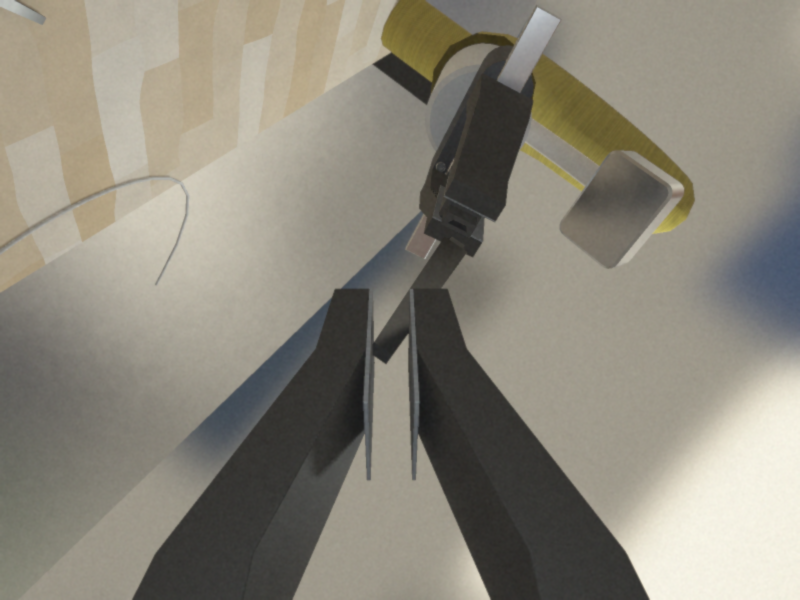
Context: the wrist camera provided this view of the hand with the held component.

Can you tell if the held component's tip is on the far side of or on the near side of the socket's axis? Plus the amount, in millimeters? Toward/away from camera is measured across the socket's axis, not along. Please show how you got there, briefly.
Tip at (456, 242), socket at (458, 225)
Gap along the axis ≈ 33.0 mm
Pushed straight in, it lands at (463, 200)
Its miss has a component of 25.9 px to the near side
Scale that way ≈ 2.64 px/mm
Offset = 25.9 / 2.64 = 9.8 mm
So: near side, 9.8 mm

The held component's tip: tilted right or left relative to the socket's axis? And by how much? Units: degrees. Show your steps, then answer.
Tip at (456, 242)
50 mm back along its center line: (402, 320)
If it were straight, that would be at (441, 342)
The difference has a component of 41.9 px left
At about 4.48 px/mm, that's 41.9 / 4.48 = 9.4 mm
Its back end leans asin(9.4 / 50) = 11° that way, so its tip points right
So: right, 11°

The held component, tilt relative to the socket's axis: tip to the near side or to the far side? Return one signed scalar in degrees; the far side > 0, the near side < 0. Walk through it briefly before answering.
Tip at (456, 242)
50 mm back along its center line: (402, 320)
If it were straight, that would be at (441, 342)
The difference has a component of 12.8 px to the near side
At about 3.62 px/mm, that's 12.8 / 3.62 = 3.5 mm
Its back end leans asin(3.5 / 50) = 4° that way, so its tip points to the far side
So: 4

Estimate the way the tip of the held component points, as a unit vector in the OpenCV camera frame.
[0.33, -0.43, 0.84]
